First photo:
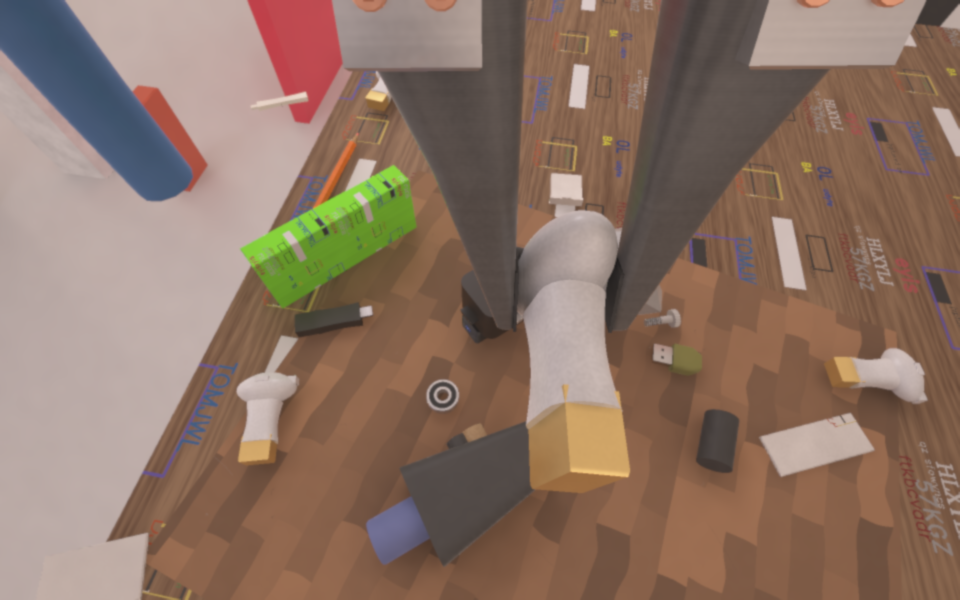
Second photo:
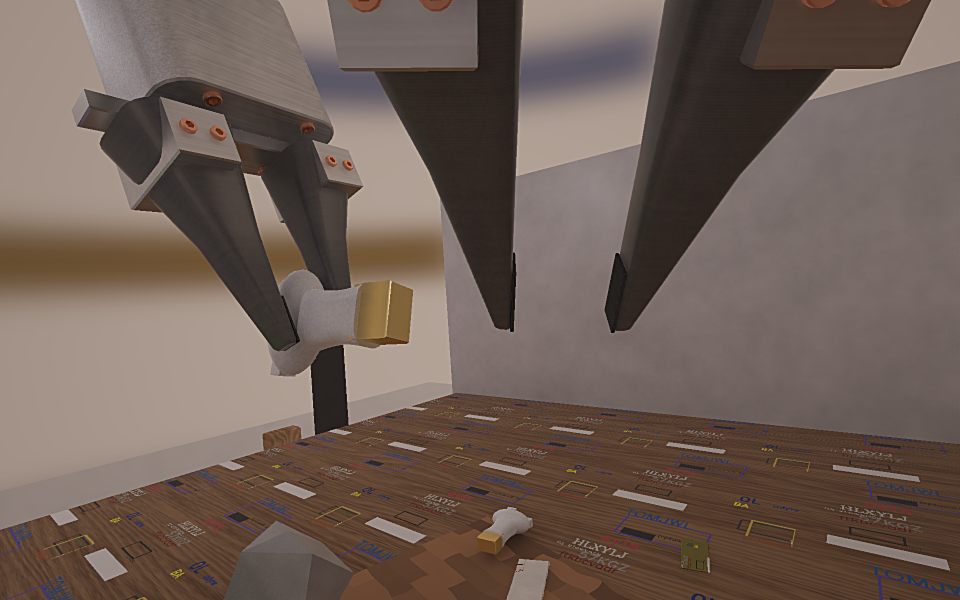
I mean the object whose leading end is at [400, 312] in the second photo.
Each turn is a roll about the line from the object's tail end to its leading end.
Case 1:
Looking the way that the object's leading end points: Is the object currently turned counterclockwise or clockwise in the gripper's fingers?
counterclockwise
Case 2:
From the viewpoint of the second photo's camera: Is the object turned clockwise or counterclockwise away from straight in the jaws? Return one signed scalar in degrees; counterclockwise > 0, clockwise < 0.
-17.4
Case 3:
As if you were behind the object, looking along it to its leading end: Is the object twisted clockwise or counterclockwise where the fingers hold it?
counterclockwise
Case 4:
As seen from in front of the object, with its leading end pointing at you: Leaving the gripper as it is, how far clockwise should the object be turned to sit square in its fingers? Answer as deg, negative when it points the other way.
-17.4
